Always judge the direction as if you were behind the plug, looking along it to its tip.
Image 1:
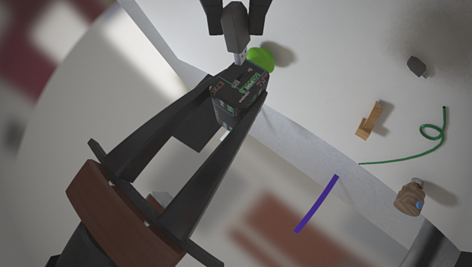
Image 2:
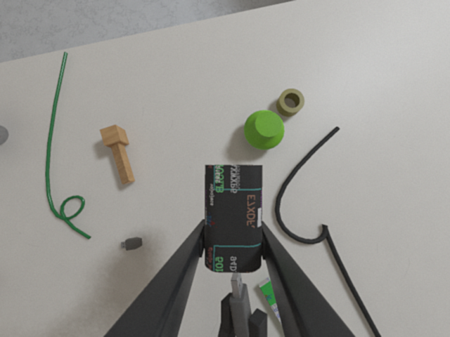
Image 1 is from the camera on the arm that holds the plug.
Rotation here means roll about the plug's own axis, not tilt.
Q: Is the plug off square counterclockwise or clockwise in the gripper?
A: Clockwise
